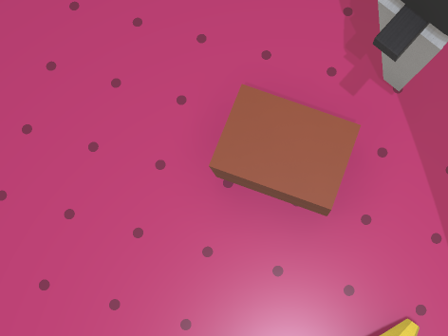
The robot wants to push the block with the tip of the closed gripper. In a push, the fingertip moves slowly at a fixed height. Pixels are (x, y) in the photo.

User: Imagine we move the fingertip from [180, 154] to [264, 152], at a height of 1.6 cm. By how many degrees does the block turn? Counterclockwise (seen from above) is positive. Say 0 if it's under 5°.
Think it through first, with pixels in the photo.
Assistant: In the photo, it goes mostly right.
The center of mass is at [285, 152].
The push's line passes through the center of mass.
Pushing right, through the center of mass, slides it with almost no turn.
Answer: 0
